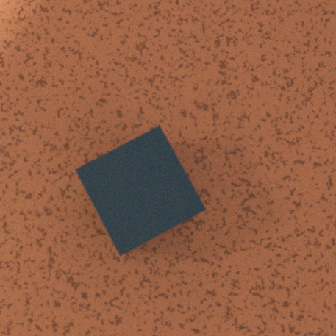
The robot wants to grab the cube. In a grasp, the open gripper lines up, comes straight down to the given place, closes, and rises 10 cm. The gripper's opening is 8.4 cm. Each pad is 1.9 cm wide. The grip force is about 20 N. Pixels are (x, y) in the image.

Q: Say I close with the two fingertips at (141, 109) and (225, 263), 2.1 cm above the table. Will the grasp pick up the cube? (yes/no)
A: yes
